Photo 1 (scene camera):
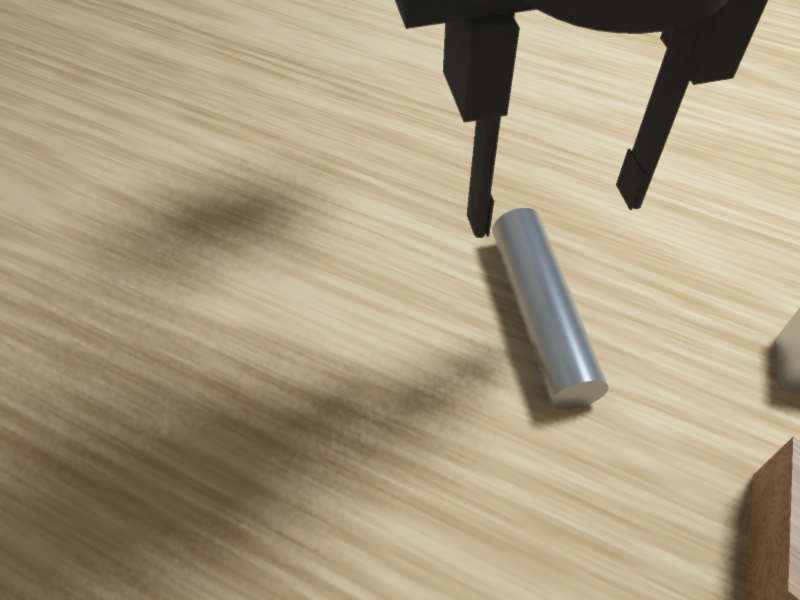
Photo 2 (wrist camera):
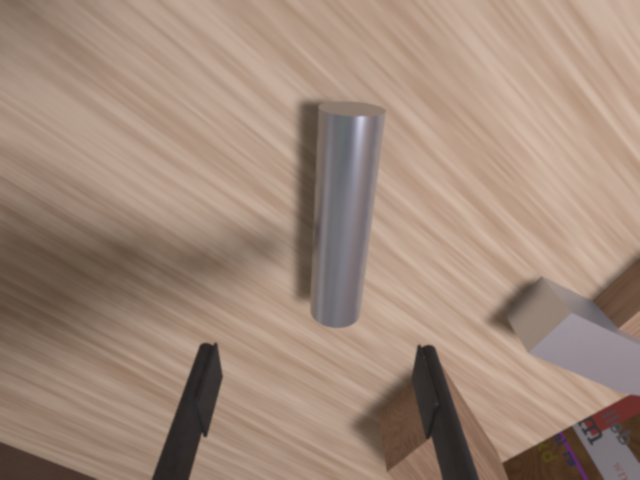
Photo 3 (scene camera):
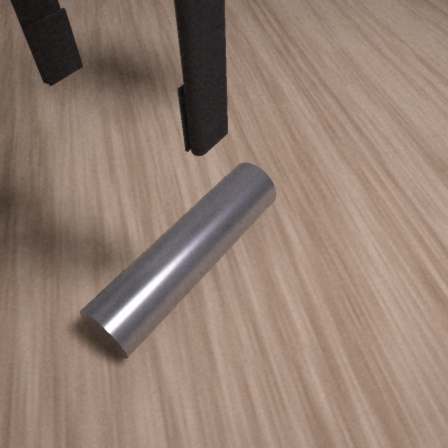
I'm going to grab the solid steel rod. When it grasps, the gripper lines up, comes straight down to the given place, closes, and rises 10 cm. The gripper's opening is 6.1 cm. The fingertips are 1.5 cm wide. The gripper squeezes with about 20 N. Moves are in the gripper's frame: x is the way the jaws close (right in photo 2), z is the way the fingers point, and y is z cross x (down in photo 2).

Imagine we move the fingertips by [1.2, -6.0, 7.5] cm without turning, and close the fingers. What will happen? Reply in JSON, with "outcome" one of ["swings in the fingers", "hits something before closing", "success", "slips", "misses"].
{"outcome": "slips"}

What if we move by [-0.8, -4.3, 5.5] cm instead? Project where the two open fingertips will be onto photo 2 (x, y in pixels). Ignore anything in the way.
[217, 169] and [378, 170]

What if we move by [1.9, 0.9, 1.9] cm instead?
[287, 337] and [453, 339]
